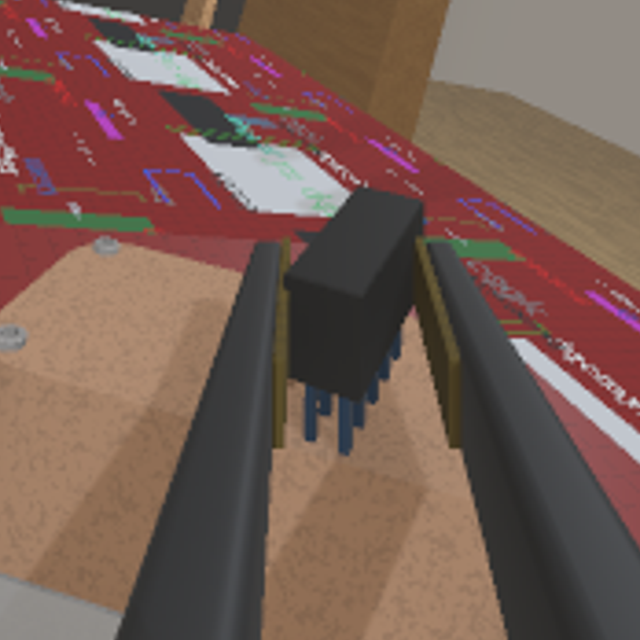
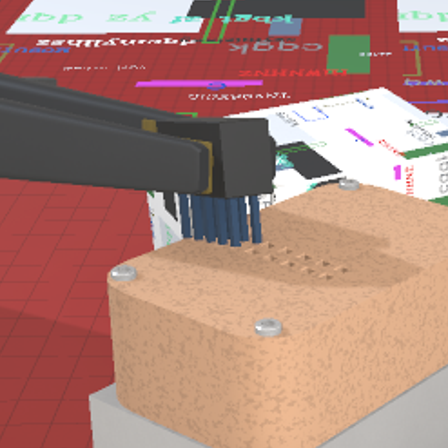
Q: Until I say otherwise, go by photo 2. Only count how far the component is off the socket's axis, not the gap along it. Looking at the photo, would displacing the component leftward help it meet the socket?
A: No
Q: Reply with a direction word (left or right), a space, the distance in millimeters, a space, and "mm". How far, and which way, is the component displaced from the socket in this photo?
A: left 15.8 mm
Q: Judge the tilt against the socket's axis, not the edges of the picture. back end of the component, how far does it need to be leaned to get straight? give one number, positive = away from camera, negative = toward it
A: -14°
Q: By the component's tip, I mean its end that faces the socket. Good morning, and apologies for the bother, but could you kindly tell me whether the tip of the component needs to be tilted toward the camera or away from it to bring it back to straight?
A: Away
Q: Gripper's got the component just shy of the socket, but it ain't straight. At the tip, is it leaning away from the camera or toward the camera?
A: Toward
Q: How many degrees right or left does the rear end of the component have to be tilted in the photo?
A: 4° right.
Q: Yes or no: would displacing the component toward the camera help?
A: Yes
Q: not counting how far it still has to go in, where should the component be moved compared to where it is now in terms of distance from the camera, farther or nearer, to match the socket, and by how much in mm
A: nearer, 3.6 mm
